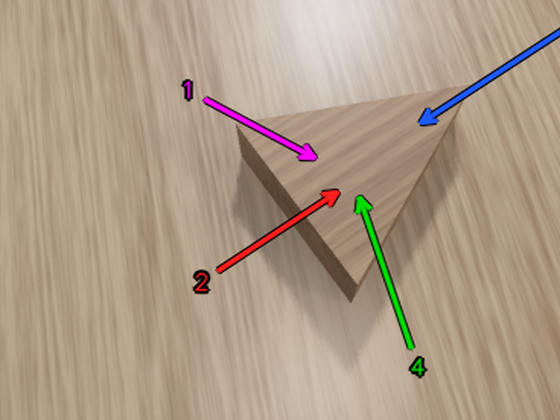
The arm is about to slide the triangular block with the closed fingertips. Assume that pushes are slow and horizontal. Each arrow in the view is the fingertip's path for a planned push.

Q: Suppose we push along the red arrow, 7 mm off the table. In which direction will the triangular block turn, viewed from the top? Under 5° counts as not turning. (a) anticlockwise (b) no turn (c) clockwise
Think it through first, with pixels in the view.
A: The push goes from (219, 270) to (336, 192).
In the view, it goes mostly right.
The center of mass is at (352, 175). Projected to the push's height, it's at (351, 181).
The push's line passes through the center of mass.
Pushing right, through the center of mass, slides it with almost no turn.
Answer: b
